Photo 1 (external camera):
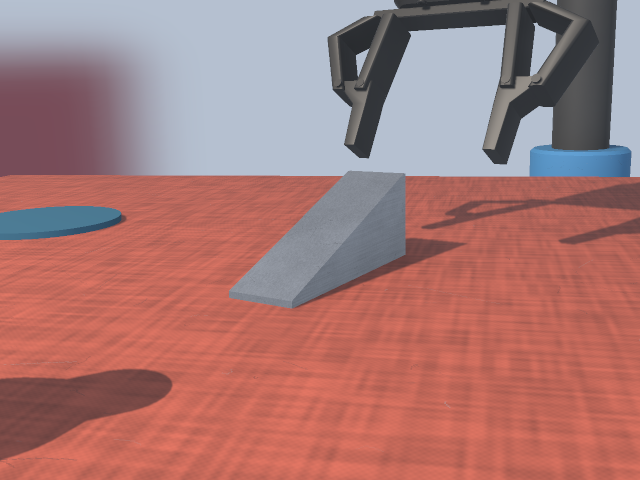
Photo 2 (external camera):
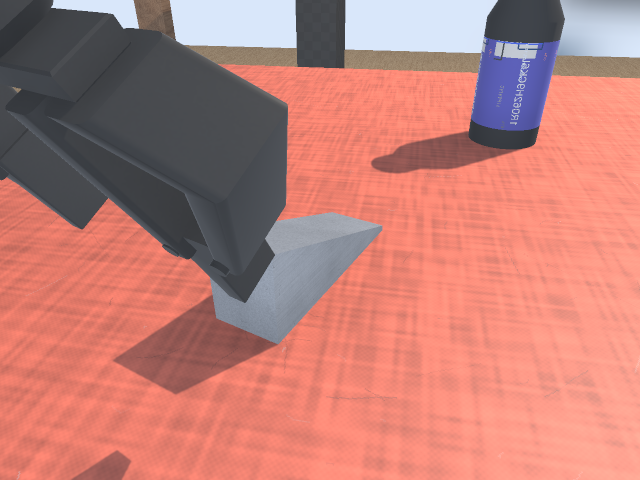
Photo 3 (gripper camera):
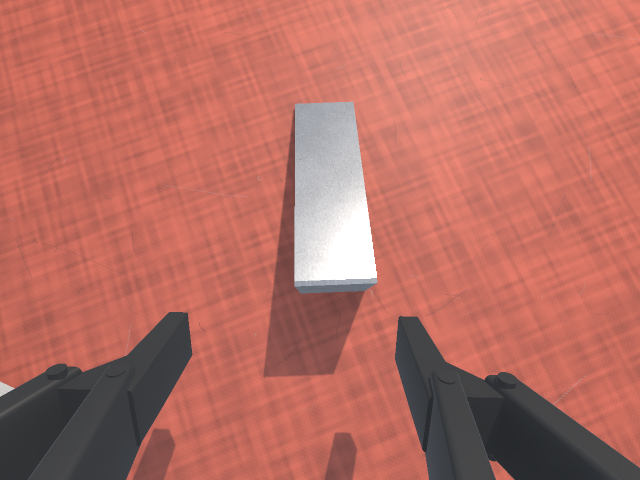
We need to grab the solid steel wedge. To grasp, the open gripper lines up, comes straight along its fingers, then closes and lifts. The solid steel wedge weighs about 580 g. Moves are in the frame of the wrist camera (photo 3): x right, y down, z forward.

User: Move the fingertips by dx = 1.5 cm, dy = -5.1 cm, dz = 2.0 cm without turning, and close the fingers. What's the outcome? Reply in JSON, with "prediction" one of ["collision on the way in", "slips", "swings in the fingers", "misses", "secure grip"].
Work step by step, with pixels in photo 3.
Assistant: Open fingertips: [245, 198] and [424, 201]
Their height above the table: 4.1 cm
Way in: clear.
Between the pads: nothing. They close 0.5 cm to the side of it.
Answer: {"prediction": "misses"}

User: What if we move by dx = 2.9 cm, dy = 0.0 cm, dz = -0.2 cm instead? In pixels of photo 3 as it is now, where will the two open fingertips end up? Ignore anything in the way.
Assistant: [271, 335] and [481, 339]

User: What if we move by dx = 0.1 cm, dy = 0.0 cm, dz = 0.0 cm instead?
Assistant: [192, 334] and [398, 338]

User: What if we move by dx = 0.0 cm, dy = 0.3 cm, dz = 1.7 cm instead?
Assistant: [205, 332] and [387, 335]
